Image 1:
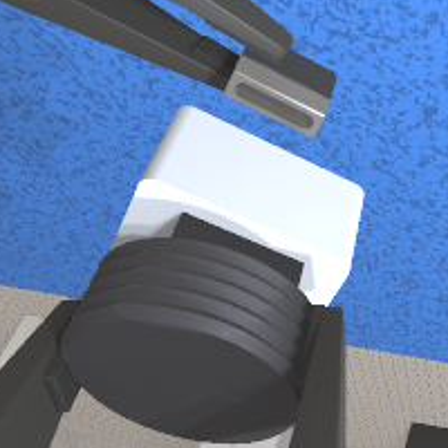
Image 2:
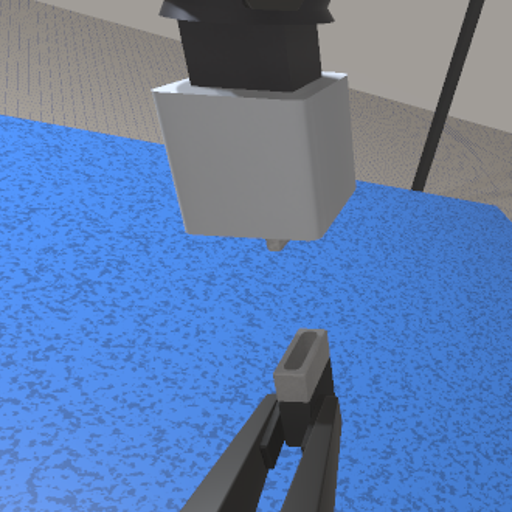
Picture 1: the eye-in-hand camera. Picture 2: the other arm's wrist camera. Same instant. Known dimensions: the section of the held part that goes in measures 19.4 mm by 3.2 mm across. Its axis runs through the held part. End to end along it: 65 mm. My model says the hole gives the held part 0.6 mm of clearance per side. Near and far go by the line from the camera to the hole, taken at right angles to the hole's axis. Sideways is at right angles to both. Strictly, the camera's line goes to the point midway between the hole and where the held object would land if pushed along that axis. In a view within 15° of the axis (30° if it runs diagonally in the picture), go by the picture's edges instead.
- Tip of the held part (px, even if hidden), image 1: (261, 174)
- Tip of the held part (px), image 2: (285, 237)

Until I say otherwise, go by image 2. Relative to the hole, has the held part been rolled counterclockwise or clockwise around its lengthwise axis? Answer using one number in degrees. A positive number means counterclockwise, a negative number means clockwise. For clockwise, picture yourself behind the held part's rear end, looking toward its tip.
0
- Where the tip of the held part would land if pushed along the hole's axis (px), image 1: (284, 109)
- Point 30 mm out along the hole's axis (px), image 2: (284, 240)
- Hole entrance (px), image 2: (301, 349)
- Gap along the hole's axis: 29.7 mm

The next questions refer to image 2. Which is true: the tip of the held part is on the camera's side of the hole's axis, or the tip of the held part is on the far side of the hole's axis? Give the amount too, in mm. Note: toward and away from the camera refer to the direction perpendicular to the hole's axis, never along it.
Far side, 2.4 mm

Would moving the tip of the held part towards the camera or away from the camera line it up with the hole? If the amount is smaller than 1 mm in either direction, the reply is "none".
Towards
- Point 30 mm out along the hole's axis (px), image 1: (249, 172)
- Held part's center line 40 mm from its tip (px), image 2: (256, 47)

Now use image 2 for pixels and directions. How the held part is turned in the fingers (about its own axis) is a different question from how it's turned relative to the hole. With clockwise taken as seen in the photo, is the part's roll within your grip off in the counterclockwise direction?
No

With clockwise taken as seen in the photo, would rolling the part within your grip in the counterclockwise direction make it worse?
No
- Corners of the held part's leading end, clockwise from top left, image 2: (289, 224), (301, 225), (280, 251), (266, 250)
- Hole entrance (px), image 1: (274, 106)
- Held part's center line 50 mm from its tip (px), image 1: (207, 326)

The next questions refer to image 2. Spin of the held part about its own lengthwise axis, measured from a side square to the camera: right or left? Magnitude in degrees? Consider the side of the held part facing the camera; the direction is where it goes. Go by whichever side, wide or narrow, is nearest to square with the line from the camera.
Left, 19 deg
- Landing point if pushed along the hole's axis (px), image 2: (301, 345)

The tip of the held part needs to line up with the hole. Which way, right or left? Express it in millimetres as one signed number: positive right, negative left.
-0.2
